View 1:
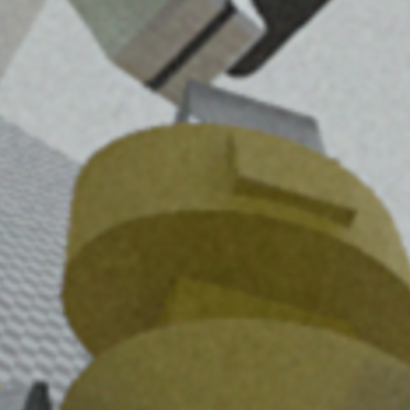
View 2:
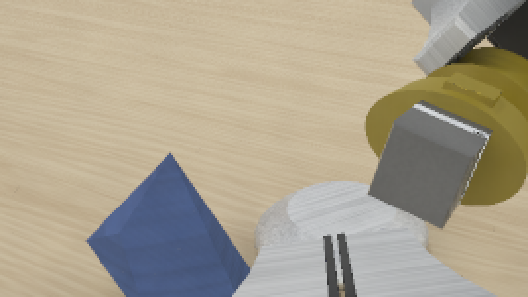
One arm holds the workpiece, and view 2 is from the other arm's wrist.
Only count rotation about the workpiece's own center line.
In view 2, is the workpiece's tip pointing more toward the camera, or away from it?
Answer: toward
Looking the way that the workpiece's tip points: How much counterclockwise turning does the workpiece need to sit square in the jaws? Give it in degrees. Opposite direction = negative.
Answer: 26
